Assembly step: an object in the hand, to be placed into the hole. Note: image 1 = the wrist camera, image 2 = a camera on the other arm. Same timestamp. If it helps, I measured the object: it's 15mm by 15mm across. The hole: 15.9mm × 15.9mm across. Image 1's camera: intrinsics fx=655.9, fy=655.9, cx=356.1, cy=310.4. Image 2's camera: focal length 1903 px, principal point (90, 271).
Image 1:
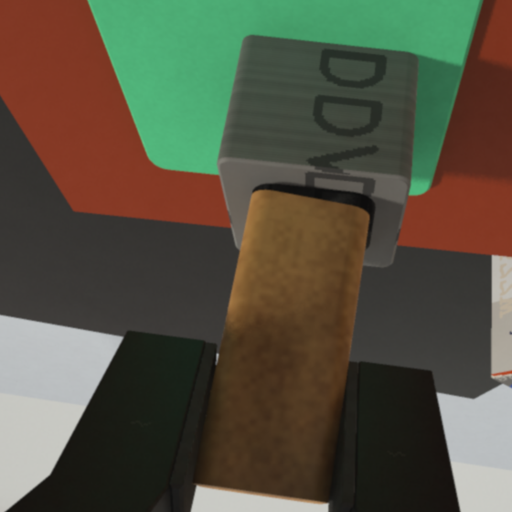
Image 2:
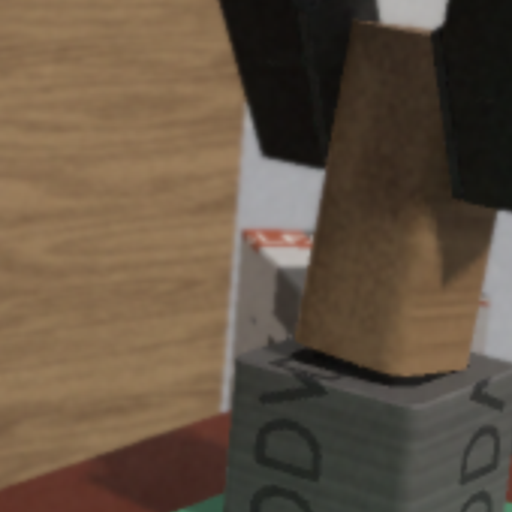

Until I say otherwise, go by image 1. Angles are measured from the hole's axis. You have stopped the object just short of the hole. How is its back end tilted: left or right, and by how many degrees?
Left, 2°
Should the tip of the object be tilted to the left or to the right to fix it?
The tip should be tilted to the left.
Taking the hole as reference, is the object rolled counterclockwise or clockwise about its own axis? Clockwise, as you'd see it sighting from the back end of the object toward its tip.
Clockwise
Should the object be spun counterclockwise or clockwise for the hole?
Counterclockwise
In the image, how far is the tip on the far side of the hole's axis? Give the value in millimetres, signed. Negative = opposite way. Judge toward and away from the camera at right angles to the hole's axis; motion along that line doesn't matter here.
-1
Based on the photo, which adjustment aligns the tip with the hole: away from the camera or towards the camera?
Away
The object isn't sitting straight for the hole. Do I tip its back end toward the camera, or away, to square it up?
Toward
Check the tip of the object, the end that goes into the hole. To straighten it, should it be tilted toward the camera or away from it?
Away from it
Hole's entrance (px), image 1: (314, 220)
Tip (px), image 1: (308, 223)
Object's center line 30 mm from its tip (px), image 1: (268, 451)
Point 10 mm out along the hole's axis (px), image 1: (305, 287)
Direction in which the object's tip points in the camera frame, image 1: [0.14, -0.94, 0.31]
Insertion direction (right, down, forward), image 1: [0.09, -0.91, 0.40]
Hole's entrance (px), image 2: (379, 360)
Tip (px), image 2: (380, 353)
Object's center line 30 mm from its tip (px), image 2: (432, 80)
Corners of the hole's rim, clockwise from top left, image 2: (278, 356), (356, 331), (479, 363), (404, 391)
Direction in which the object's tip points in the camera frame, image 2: [-0.16, 0.97, 0.19]
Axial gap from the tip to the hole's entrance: 1 mm
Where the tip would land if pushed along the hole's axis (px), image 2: (379, 363)
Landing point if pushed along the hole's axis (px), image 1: (309, 216)
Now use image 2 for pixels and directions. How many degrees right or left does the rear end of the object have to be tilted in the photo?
5° left.
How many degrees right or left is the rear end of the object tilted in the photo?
5° right.
